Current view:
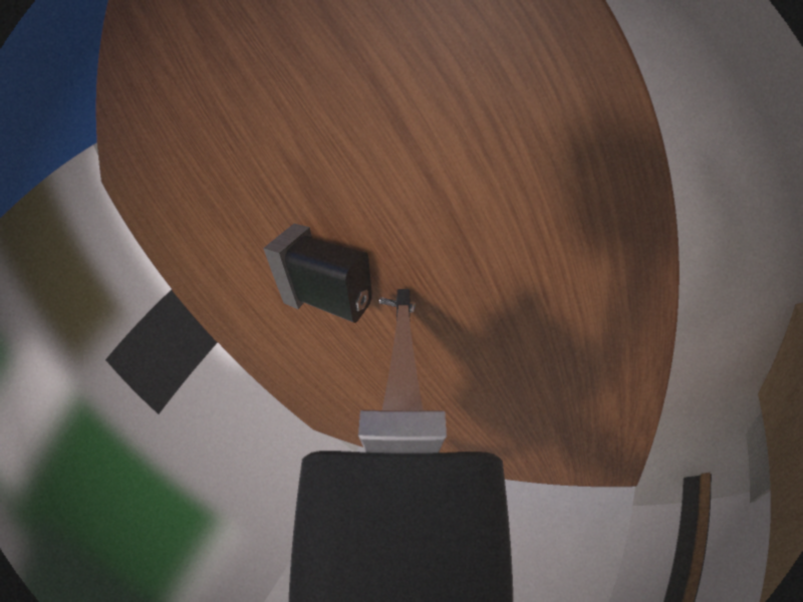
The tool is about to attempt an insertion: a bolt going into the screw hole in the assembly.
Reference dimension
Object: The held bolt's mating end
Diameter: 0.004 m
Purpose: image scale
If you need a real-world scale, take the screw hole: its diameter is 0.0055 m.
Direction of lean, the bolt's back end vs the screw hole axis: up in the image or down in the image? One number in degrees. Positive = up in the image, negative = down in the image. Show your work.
Tip at x=380, y=300
10 mm back along its center line: x=397, y=303
If it were straight, that would be at x=396, y=305
The difference has a component of 2.2 px up in the image
At about 1.79 px/mm, that's 2.2 / 1.79 = 1.2 mm
Its back end leans asin(1.2 / 10) = 7° that way, so its tip points down in the image
=> 7
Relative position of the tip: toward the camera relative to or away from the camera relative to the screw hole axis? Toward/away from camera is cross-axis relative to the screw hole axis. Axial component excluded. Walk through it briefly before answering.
Tip at x=380, y=300, screw hole at x=363, y=300
Gap along the axis ≈ 8.8 mm
Pushed straight in, it lands at x=366, y=295
Its miss has a component of 1.9 px away from the camera
Scale that way ≈ 0.7 px/mm
Offset = 1.9 / 0.7 = 2.7 mm
=> Away
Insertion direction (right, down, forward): [-0.91, -0.30, 0.29]
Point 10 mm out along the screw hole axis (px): x=378, y=306
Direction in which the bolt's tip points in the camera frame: [-0.95, -0.19, 0.23]
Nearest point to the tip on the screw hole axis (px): x=376, y=305
